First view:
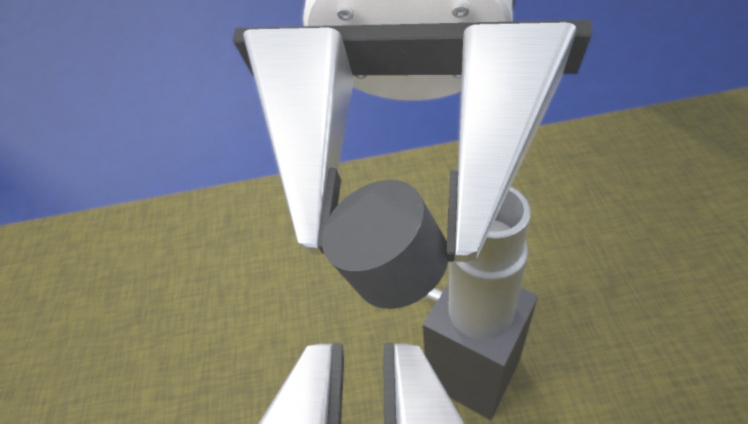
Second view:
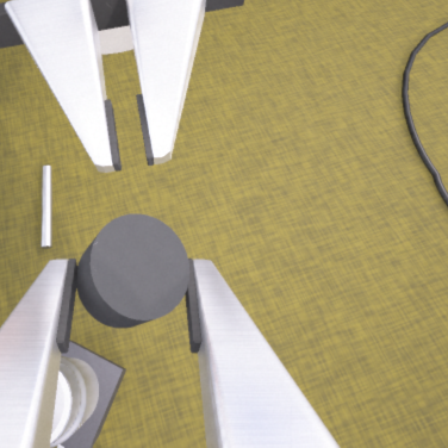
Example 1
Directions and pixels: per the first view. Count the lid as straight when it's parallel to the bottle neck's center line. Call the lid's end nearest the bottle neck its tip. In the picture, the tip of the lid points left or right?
right
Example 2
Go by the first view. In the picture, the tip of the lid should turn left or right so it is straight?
left
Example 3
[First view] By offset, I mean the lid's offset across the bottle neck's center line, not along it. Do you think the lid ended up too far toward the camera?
Yes
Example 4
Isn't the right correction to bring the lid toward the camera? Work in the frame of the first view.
No
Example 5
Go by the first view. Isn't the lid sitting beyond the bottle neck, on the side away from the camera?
No
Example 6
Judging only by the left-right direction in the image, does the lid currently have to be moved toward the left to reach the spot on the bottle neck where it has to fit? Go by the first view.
No
